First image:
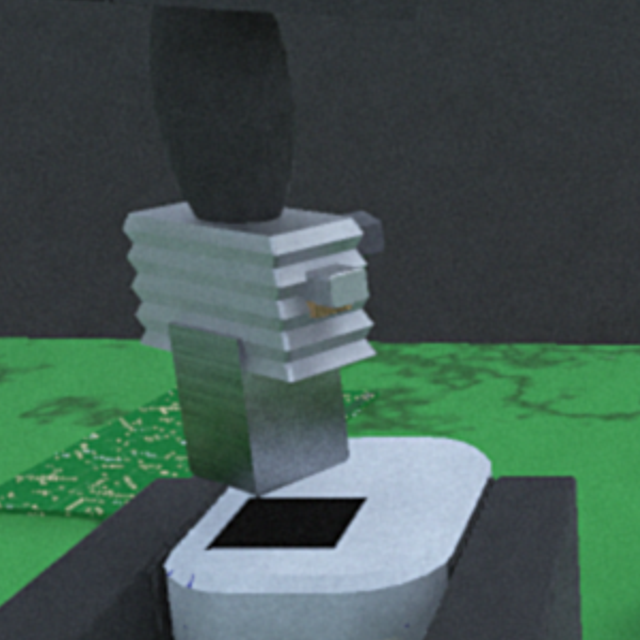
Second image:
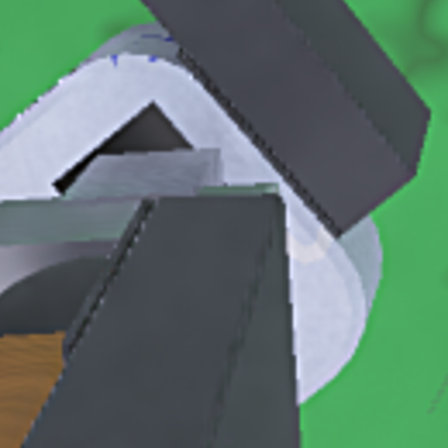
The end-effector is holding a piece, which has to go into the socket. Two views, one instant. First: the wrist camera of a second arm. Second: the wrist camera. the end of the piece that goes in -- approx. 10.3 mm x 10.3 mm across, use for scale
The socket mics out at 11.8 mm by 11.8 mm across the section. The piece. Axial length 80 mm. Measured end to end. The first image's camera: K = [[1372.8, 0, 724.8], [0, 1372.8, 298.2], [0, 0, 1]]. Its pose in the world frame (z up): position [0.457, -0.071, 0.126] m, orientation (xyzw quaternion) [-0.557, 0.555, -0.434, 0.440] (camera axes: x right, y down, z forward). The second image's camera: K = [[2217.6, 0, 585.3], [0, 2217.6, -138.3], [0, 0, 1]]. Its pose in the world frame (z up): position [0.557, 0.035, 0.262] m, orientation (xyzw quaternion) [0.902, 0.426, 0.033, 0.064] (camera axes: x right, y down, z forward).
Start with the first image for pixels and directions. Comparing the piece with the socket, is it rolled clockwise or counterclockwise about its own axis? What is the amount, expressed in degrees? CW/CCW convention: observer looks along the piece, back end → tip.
36 deg clockwise

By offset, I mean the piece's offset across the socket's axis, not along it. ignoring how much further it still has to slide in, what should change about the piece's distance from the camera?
make it closer

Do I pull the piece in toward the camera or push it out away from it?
Pull it in toward the camera, 2.3 mm.

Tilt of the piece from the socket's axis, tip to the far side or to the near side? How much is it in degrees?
1 deg to the near side

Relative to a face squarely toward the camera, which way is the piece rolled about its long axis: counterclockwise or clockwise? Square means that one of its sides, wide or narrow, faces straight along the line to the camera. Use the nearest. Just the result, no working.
counterclockwise

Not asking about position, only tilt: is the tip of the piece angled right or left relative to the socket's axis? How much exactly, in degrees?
1 deg right

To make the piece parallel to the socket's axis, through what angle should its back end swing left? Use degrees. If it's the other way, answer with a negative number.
-1
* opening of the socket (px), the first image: [289, 522]
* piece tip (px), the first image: [270, 468]
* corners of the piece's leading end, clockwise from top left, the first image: [194, 475], [282, 442], [346, 461], [258, 497]
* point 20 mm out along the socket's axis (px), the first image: [269, 317]
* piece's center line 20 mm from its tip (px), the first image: [244, 262]
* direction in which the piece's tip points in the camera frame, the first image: [0.03, 0.96, 0.26]
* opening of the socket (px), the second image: [146, 193]
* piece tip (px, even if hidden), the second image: [165, 210]
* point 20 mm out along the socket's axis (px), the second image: [93, 263]
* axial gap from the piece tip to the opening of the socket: 4.7 mm
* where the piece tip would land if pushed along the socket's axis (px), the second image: [175, 195]
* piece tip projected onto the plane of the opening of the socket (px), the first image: [275, 514]

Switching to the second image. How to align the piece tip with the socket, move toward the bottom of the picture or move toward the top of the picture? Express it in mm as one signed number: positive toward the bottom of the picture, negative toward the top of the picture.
-0.1

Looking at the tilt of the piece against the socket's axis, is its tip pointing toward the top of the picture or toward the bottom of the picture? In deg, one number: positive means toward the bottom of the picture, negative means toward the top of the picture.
1
